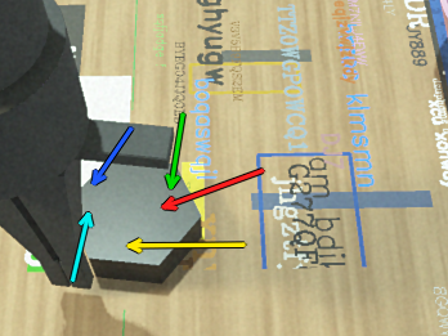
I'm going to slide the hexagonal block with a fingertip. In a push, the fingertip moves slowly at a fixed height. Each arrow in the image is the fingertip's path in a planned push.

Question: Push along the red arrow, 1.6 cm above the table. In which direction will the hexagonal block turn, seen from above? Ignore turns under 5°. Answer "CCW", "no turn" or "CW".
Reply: no turn
